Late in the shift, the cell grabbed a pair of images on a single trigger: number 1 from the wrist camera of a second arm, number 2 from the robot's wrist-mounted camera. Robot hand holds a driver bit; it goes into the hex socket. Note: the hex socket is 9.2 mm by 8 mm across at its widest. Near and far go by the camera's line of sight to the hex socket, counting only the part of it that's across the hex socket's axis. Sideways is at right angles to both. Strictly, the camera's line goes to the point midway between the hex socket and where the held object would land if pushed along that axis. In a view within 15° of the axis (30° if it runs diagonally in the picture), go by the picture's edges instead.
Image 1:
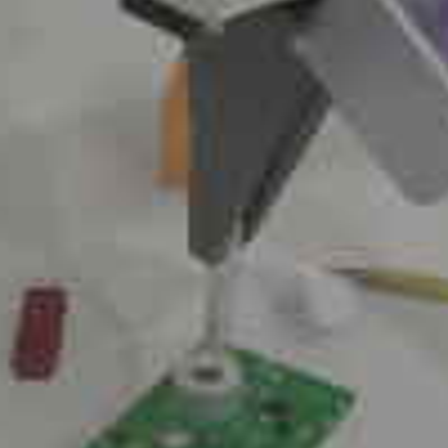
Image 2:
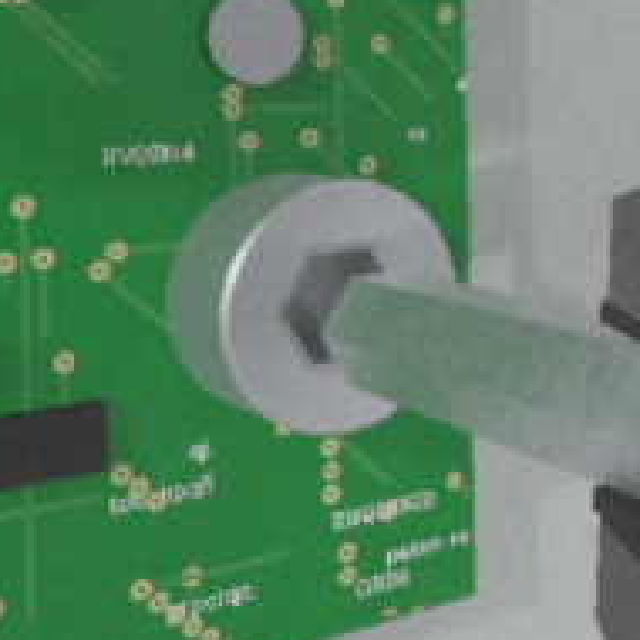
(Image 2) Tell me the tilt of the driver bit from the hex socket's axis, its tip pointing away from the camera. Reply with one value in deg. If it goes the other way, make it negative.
+3
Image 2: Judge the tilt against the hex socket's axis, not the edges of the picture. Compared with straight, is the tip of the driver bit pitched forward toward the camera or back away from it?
The tip is pitched back away from the camera.
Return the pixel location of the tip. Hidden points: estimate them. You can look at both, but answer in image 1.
[215, 348]
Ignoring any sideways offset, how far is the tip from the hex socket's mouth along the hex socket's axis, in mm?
8.8 mm
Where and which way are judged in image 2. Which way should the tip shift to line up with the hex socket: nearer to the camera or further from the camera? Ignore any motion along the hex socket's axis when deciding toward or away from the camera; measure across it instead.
further
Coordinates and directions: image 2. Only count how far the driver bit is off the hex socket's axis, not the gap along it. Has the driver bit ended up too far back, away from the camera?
No
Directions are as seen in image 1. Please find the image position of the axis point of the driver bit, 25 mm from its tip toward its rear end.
[222, 271]
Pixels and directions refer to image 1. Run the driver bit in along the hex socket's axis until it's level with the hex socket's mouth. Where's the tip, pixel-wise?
[214, 374]
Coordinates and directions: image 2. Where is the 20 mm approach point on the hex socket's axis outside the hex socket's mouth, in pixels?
[492, 345]
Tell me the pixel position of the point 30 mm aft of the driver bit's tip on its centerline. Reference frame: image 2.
[627, 402]
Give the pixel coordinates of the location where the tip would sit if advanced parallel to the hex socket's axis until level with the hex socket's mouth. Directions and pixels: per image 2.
[319, 311]
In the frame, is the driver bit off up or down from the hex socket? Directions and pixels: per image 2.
down
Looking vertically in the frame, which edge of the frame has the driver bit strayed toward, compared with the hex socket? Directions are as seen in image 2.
The bottom edge
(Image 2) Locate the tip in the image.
[376, 327]
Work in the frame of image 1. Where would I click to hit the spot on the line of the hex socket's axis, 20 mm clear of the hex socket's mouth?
[210, 311]
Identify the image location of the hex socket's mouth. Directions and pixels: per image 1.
[207, 371]
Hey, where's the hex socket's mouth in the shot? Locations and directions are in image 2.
[347, 307]
